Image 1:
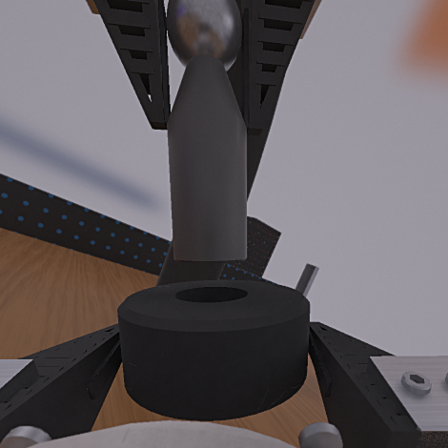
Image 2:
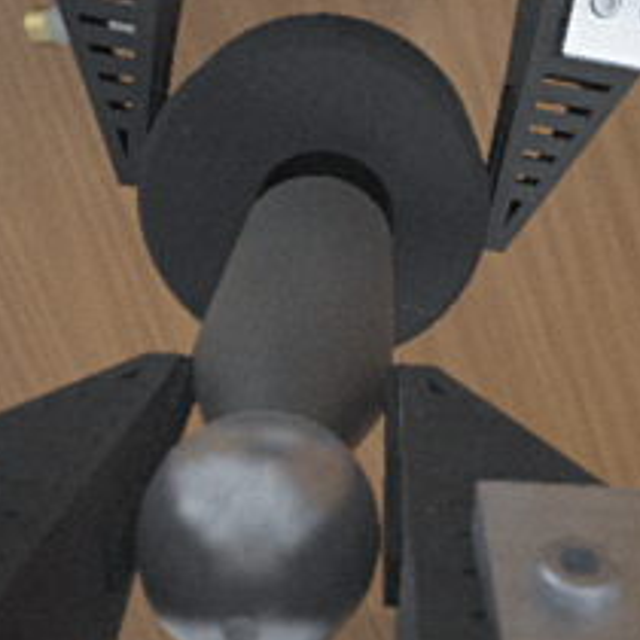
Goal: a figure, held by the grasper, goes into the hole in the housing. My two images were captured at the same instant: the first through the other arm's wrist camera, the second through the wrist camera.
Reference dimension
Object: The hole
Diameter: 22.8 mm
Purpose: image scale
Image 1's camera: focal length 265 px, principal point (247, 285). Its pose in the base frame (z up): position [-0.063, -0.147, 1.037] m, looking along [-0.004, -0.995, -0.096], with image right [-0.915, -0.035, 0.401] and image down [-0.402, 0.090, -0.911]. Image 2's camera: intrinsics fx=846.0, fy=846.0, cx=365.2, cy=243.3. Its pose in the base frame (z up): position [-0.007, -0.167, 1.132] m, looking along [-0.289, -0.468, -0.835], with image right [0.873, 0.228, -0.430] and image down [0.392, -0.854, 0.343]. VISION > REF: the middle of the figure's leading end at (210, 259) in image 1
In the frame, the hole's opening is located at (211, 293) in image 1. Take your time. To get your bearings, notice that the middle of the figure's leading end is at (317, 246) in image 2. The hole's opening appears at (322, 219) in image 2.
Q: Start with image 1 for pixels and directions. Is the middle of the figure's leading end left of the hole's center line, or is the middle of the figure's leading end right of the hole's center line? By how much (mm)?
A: 0 mm
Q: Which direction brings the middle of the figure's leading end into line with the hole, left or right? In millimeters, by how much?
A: 0 mm
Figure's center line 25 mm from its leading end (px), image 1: (208, 172)
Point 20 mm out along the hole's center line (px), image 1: (210, 228)
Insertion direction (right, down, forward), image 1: [0.00, 0.98, 0.19]
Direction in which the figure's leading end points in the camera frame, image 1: [0.00, 0.98, 0.19]
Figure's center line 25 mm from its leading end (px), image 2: (301, 327)
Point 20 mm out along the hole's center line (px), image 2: (312, 272)
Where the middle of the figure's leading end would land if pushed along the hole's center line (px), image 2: (322, 219)
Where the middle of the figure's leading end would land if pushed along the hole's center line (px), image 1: (211, 293)
